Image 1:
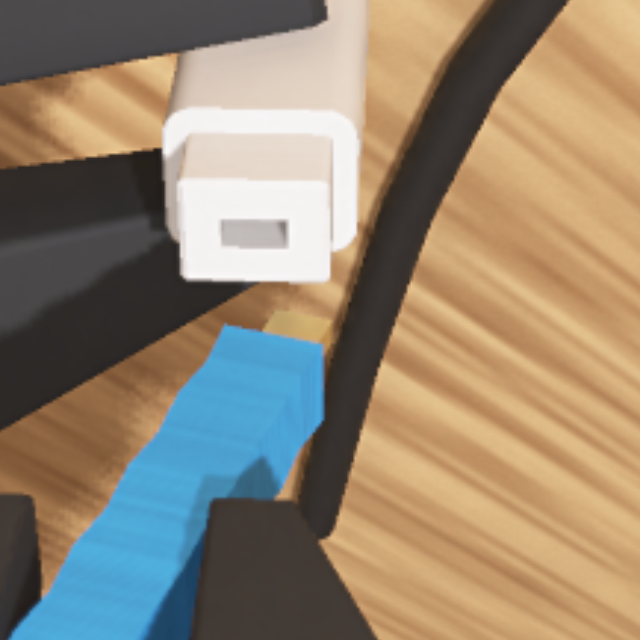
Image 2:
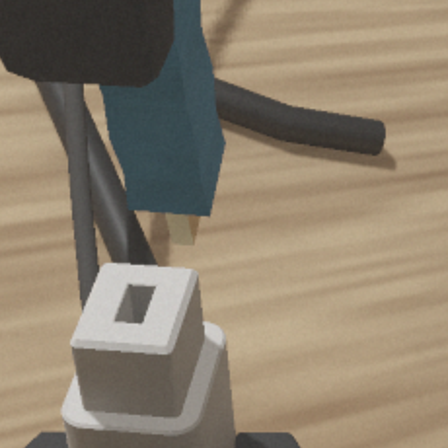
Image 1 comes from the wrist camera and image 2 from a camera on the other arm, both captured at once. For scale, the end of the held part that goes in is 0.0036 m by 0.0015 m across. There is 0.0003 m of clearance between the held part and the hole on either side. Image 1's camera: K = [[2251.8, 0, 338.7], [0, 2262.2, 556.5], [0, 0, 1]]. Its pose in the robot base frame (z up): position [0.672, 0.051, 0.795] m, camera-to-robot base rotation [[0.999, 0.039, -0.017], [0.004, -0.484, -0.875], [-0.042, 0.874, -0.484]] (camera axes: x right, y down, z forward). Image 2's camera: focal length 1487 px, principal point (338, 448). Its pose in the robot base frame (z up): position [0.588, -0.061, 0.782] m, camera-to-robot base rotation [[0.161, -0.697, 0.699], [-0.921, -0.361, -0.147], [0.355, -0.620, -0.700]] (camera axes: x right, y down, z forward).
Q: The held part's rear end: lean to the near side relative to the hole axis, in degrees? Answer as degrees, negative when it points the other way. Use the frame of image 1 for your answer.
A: -3
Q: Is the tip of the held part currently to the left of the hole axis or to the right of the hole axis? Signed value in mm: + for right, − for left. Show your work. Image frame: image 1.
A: Tip at (305, 324), hole at (253, 235)
Gap along the axis ≈ 4.5 mm
Pushed straight in, it lands at (308, 284)
Its miss has a component of 60.0 px right
Scale that way ≈ 16.37 px/mm
Offset = 60.0 / 16.37 = 3.7 mm
So: 3.7
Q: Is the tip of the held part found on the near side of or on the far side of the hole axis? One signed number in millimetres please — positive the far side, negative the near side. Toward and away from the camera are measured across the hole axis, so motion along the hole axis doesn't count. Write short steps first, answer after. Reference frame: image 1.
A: Image 1: tip at (305, 324), hole at (253, 235)
Image 2: tip at (188, 224), hole at (135, 303)
Let g be the gap along the axis, d the offset away from image 1's camera, and s the offset to the right in image 1
s ≈ 3.7 mm
In image 1 it looks 4.8 mm out along the axis: 0.51 g + 0.86 d - 0.02 s = 4.8
In image 2 it looks 4.7 mm out along the axis: 0.78 g - 0.27 d + 0.56 s = 4.7
Solving: g = 4.4 mm, d = 3.0 mm
So: 3.0
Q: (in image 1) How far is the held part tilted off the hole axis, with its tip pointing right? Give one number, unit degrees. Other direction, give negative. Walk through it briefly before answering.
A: Tip at (305, 324)
20 mm back along its center line: (177, 523)
If it were straight, that would be at (286, 530)
The difference has a component of 109.2 px left
At about 18.76 px/mm, that's 109.2 / 18.76 = 5.8 mm
Its rear end leans asin(5.8 / 20) = 17° that way, so its tip points right
So: 17
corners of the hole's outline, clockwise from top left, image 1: (219, 220), (287, 221), (287, 249), (220, 248)
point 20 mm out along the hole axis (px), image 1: (228, 427)
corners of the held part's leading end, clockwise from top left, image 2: (182, 202), (203, 204), (194, 247), (172, 245)
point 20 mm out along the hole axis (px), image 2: (95, 40)
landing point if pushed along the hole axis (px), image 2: (194, 276)
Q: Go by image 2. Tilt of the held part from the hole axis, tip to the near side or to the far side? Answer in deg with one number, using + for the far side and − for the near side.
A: 17
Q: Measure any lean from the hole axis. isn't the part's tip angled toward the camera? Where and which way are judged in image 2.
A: no
